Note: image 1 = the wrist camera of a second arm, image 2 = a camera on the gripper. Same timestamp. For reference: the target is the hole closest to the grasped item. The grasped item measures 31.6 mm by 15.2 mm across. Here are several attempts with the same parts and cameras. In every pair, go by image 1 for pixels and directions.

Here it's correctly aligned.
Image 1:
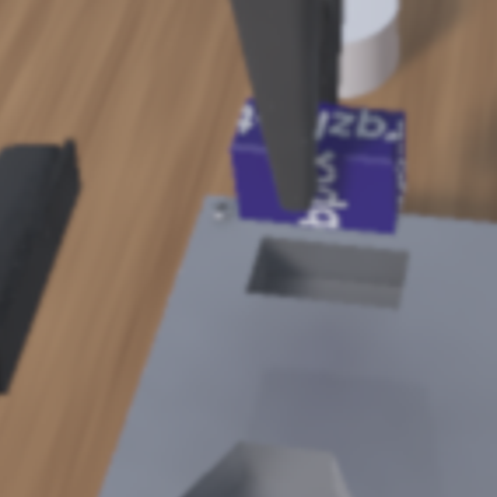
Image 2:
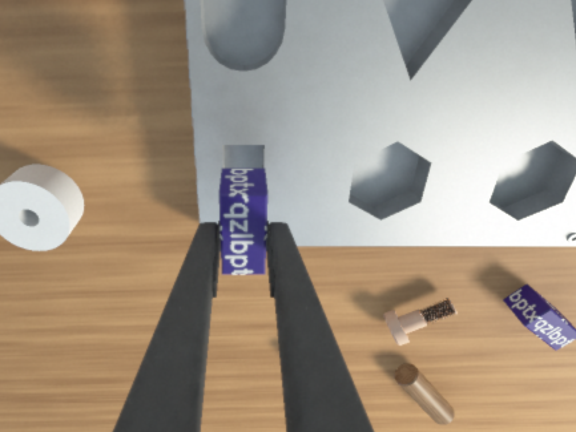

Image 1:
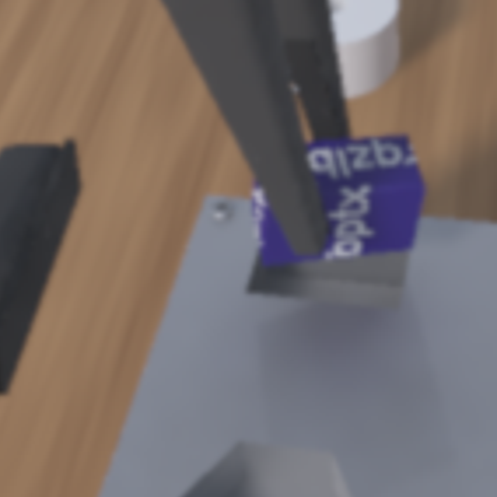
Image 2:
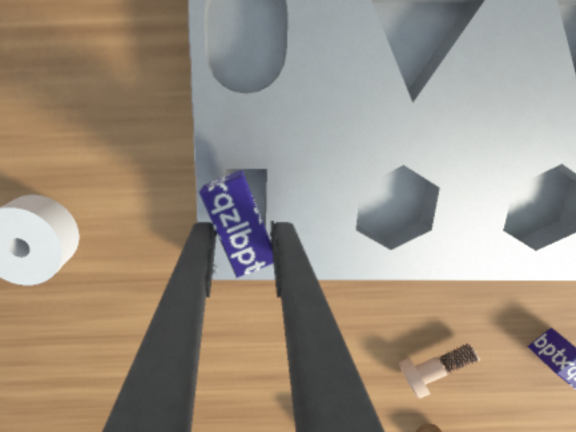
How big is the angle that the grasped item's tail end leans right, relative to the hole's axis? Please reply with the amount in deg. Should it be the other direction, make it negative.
8

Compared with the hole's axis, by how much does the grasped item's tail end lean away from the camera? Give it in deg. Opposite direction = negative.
-3

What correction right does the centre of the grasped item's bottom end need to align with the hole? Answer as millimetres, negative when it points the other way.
-1.2

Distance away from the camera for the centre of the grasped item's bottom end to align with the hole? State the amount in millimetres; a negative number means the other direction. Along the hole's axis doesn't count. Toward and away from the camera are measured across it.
-2.3

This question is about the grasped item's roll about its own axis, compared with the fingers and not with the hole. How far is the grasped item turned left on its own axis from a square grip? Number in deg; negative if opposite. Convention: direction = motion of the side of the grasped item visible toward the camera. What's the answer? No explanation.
-22

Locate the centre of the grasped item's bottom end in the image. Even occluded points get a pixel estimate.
(331, 232)

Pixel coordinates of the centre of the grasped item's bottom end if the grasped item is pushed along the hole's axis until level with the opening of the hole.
(333, 263)

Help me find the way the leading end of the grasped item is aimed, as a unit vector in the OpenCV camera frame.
[-0.12, 0.68, 0.72]
